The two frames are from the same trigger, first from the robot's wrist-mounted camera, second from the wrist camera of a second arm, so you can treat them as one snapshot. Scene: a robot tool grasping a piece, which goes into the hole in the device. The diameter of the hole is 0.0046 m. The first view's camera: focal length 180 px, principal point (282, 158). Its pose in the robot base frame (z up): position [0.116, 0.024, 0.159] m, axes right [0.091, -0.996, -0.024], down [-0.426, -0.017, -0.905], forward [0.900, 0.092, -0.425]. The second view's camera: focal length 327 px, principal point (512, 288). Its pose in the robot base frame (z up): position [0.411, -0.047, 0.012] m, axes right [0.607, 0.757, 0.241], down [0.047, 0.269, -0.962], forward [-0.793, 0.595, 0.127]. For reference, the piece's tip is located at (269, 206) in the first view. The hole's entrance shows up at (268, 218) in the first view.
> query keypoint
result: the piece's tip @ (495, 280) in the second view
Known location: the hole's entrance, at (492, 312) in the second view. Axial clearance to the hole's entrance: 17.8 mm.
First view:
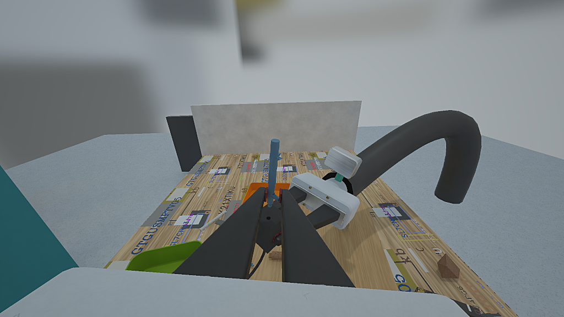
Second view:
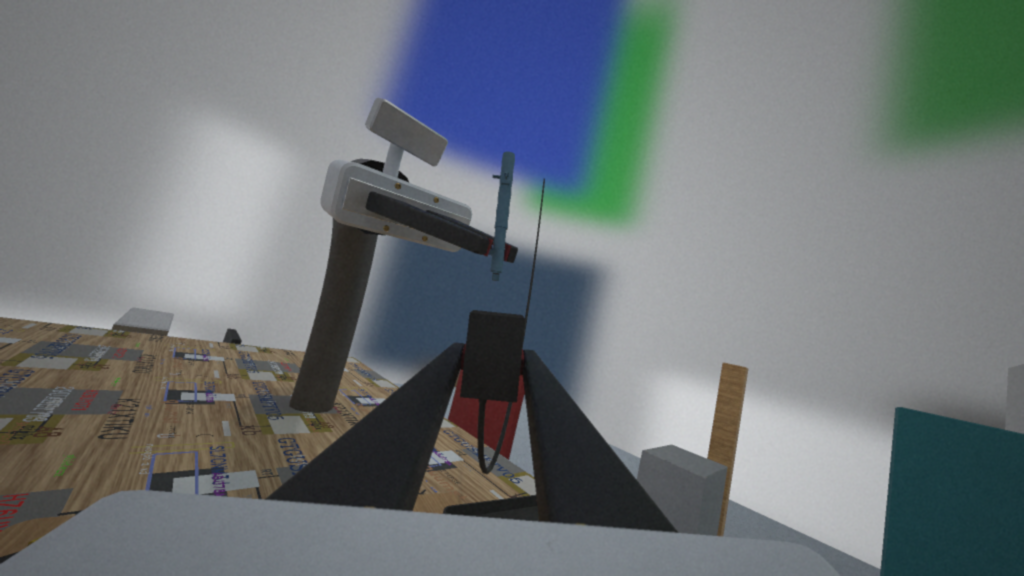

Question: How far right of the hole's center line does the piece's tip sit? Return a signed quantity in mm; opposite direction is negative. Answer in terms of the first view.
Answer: +0.2
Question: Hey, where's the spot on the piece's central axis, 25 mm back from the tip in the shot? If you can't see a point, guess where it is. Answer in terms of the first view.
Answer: (271, 186)
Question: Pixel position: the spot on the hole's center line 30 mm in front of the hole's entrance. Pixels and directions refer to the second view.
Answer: (497, 259)
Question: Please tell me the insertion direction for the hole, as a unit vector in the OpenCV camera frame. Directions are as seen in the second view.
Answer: [-0.10, 0.99, -0.10]
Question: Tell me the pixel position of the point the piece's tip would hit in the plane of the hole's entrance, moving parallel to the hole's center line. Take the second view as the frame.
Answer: (491, 312)
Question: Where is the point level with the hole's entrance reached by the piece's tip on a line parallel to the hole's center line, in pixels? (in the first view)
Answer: (268, 218)
